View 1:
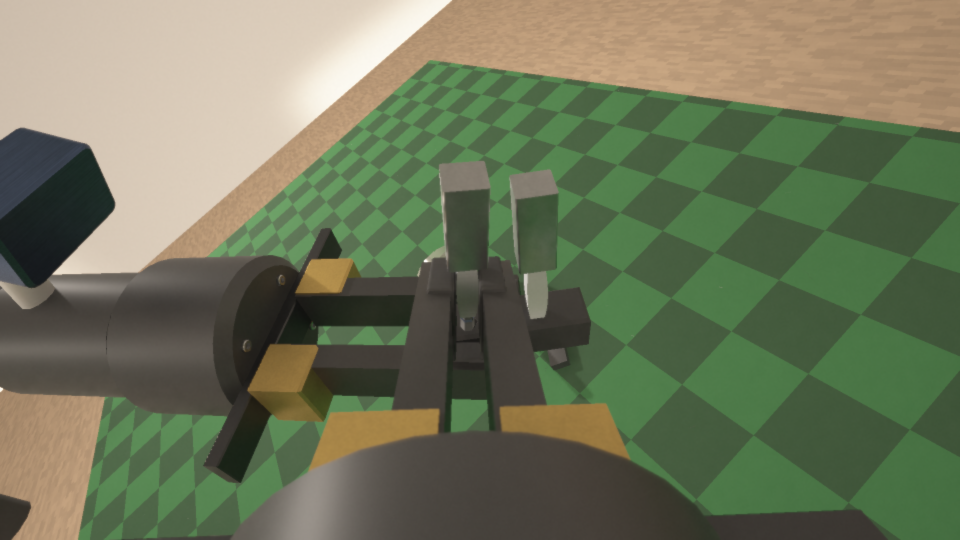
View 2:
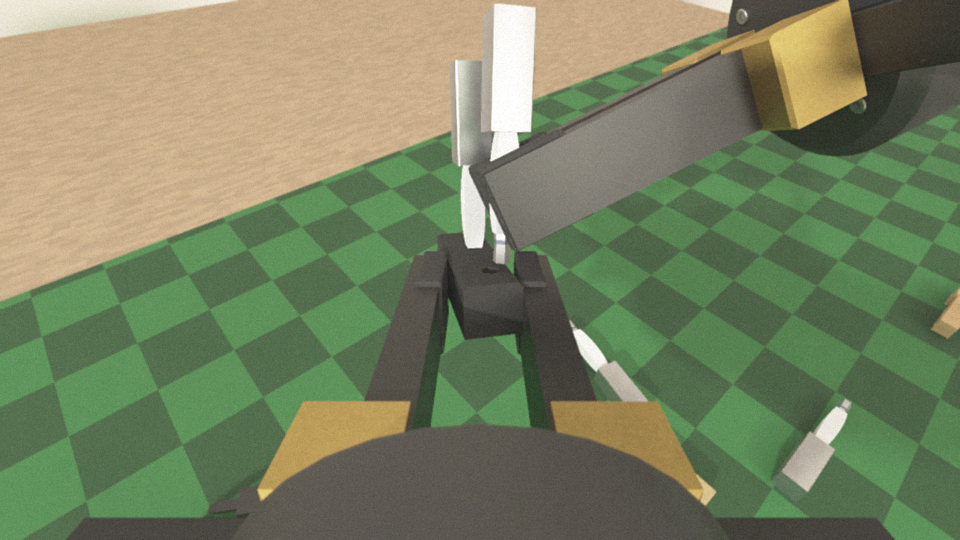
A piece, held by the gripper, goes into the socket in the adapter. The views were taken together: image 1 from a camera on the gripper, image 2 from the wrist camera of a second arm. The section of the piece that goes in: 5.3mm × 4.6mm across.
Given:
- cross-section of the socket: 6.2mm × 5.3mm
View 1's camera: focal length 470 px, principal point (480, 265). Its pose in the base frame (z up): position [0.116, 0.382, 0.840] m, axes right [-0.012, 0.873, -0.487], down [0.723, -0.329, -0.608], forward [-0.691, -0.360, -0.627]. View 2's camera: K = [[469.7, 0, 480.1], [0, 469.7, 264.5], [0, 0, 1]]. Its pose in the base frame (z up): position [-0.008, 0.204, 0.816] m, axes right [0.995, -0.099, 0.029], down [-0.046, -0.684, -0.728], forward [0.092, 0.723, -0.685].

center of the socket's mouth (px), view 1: (469, 322)
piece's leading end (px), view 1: (467, 326)
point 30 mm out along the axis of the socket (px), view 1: (459, 268)
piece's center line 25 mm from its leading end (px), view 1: (466, 283)
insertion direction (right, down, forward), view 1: [0.10, 0.69, 0.72]
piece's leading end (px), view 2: (501, 262)
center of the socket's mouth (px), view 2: (490, 270)
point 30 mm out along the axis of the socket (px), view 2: (489, 171)
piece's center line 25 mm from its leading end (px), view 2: (504, 179)
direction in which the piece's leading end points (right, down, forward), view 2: [-0.02, 0.97, 0.23]
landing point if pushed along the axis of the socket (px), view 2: (501, 270)
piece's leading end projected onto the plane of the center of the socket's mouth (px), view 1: (468, 330)
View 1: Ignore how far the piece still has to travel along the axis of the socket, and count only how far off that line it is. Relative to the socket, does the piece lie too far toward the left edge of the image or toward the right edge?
It lies too far toward the left edge.
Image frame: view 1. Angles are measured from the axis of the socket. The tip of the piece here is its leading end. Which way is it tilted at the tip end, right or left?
left
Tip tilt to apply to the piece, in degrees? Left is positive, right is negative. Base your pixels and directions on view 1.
-6°
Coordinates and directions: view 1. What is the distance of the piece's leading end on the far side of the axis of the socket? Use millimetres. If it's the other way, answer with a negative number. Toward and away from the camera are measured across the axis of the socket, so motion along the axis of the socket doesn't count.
-3
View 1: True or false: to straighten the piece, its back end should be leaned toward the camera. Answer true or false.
false
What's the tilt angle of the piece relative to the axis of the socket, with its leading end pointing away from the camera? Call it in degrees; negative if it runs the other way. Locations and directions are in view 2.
-6
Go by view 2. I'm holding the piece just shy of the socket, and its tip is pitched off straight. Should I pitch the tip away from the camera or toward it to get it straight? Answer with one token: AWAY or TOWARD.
AWAY
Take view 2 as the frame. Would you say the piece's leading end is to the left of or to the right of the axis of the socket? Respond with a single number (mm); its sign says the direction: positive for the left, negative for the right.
-4
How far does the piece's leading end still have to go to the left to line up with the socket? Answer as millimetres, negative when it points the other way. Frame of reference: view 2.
+4
